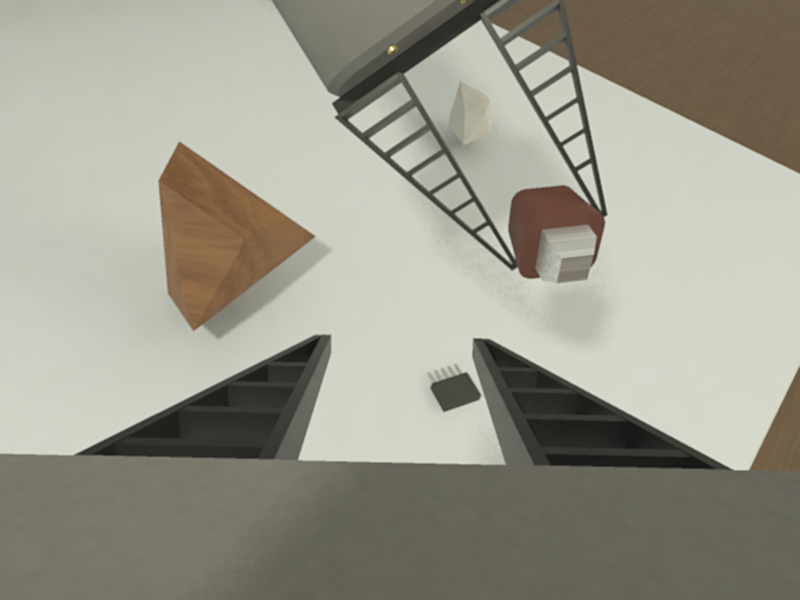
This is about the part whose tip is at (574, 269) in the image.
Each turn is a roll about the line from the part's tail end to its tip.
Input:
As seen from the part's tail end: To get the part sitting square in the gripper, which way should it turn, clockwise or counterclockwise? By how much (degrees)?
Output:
32 deg clockwise
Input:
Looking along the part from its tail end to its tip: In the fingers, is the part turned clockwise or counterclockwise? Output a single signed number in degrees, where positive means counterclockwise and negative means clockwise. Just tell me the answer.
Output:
32
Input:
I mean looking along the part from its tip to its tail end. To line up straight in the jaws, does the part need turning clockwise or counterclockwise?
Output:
Counterclockwise
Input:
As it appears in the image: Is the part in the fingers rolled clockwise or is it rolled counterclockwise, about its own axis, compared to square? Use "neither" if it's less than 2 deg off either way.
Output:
Clockwise
